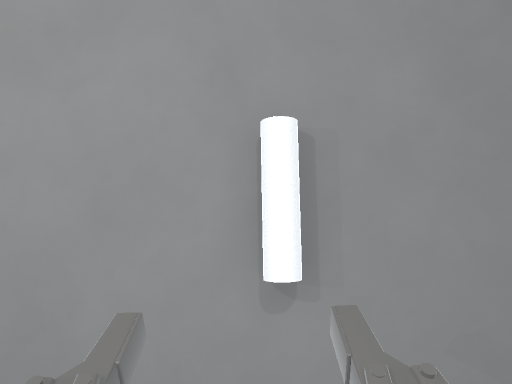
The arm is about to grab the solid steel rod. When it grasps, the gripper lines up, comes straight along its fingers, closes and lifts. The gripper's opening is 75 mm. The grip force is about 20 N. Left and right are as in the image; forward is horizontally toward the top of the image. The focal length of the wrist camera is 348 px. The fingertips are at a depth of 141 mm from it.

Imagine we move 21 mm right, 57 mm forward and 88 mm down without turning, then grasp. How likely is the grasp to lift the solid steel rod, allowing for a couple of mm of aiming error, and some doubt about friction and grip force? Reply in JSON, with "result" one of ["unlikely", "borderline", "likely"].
{"result": "unlikely"}

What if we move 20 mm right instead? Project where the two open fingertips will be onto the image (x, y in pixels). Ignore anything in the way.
[194, 326] and [380, 320]

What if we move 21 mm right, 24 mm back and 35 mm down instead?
[207, 356] and [358, 351]

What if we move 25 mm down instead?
[162, 311] and [319, 306]

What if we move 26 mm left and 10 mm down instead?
[91, 320] and [264, 314]
